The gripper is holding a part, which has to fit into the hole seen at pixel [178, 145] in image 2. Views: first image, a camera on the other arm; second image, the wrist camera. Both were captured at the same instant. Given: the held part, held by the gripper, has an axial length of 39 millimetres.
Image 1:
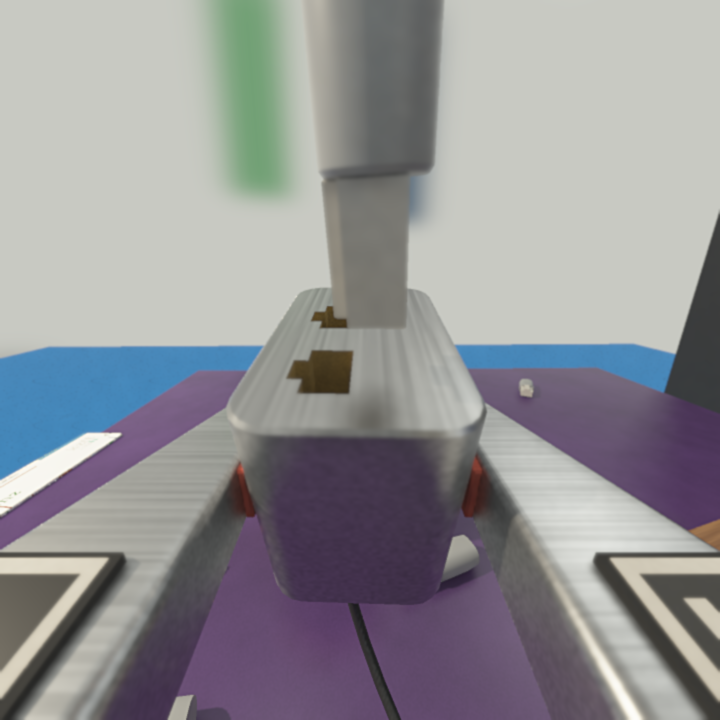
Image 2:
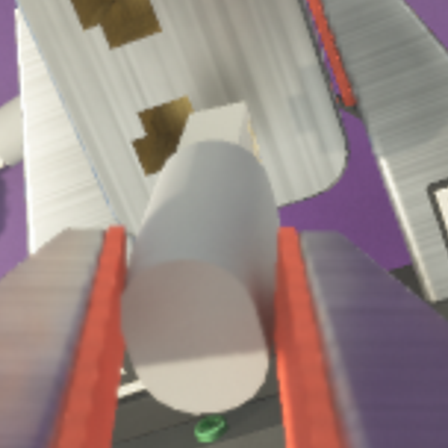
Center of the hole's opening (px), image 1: [328, 369]
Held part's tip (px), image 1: [379, 311]
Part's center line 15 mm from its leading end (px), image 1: [377, 176]
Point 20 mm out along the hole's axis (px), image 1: [318, 217]
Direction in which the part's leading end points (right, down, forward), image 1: [0.05, 0.87, 0.49]
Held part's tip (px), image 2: [230, 152]
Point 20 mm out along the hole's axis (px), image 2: [165, 213]
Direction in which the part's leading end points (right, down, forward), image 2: [0.10, -0.38, 0.92]
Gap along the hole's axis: 9 mm
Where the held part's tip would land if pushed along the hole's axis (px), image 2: [231, 126]
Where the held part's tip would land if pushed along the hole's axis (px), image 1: [377, 369]
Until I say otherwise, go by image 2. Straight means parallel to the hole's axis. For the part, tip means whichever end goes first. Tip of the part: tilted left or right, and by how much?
Right by 3.0°
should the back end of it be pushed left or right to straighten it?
right
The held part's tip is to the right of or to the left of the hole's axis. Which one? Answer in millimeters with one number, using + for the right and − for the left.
6
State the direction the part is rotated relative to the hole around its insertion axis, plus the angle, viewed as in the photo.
clockwise, 5.3°
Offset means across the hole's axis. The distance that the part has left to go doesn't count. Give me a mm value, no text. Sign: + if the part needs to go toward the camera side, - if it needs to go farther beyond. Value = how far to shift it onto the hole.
-3
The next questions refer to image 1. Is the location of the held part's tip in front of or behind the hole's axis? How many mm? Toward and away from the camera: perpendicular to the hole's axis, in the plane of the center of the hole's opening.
0 mm
